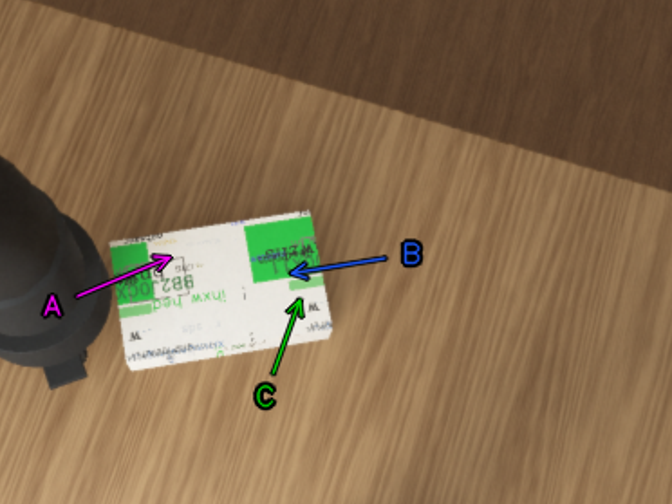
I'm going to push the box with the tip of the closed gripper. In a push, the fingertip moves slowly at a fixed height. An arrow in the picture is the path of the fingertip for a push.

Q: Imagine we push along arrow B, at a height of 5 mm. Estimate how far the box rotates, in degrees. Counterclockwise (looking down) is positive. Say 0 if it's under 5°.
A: 0
